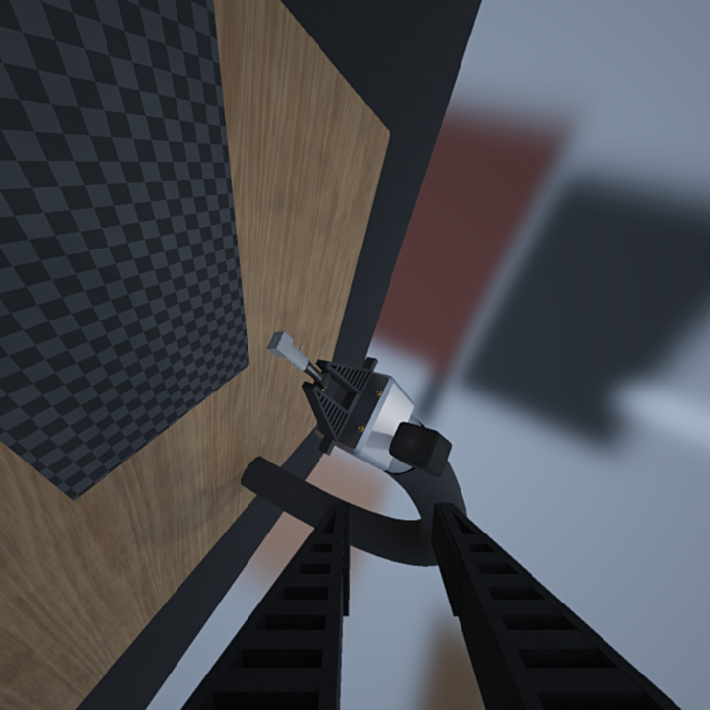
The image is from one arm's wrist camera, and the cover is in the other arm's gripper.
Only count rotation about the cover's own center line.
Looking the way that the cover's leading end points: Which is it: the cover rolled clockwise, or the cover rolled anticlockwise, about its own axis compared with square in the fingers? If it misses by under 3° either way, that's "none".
Clockwise
